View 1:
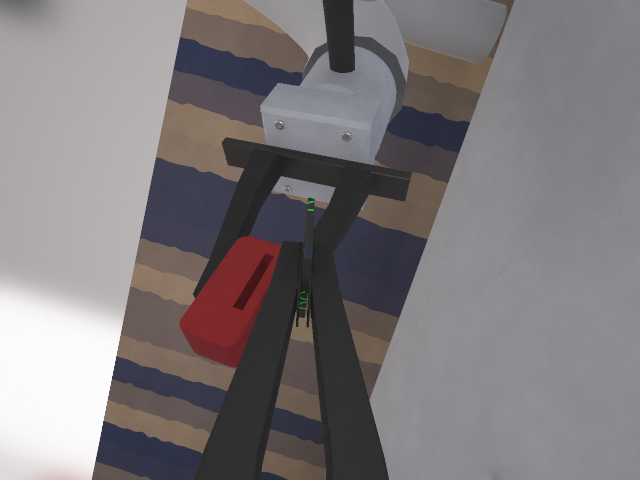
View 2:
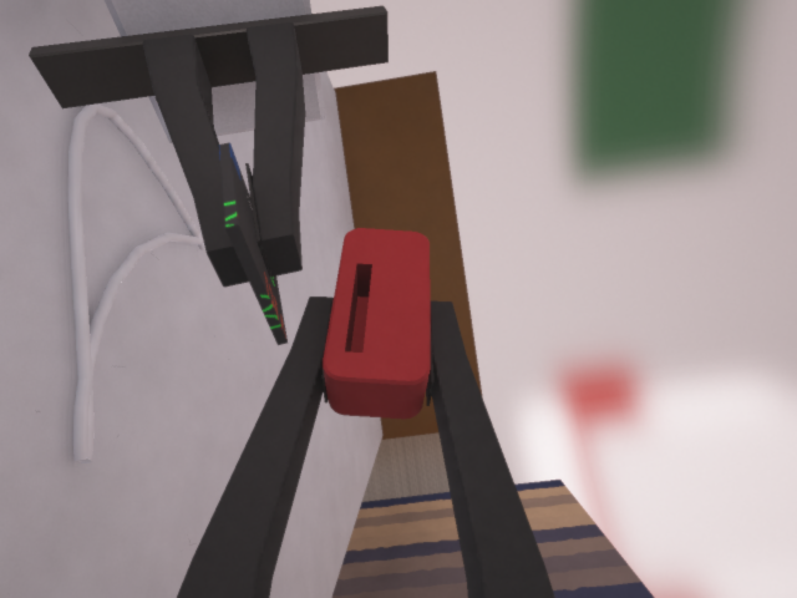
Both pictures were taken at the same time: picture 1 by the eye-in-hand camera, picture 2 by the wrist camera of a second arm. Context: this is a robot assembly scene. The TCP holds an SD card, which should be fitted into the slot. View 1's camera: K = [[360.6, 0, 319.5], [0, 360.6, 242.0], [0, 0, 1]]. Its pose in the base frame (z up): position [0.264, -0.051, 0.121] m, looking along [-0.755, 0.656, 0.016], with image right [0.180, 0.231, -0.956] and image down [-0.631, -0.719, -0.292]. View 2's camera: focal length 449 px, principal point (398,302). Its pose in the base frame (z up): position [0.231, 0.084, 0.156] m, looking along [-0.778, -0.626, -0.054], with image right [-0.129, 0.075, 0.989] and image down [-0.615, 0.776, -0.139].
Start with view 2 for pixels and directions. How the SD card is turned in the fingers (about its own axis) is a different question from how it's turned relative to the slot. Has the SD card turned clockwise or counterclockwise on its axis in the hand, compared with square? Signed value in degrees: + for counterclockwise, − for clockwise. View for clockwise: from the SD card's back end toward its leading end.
0
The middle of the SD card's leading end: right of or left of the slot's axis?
Left
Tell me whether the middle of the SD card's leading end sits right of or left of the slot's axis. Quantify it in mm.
Left, 18.2 mm
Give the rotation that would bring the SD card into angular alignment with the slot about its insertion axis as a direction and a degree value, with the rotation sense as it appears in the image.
clockwise 19 deg
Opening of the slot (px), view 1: (254,280)
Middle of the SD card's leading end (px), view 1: (303,287)
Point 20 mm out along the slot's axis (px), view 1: (246,243)
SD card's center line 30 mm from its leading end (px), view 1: (309,230)
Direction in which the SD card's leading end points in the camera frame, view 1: [-0.09, 0.65, 0.75]
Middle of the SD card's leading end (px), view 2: (276,301)
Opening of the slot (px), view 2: (359,304)
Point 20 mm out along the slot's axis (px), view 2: (358,239)
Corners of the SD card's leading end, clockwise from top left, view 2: (265,265), (274,263), (288,343), (278,346)
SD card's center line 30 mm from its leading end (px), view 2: (231,190)
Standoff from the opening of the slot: 1.6 mm
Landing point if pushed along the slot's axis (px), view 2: (277,306)
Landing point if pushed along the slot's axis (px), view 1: (303,290)
